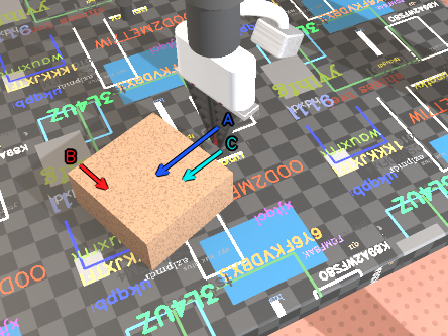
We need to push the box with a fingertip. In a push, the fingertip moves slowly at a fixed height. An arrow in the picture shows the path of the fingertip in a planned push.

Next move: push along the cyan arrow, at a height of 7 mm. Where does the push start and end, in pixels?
From (220, 151) to (184, 178)

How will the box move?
It slides along with almost no turn.
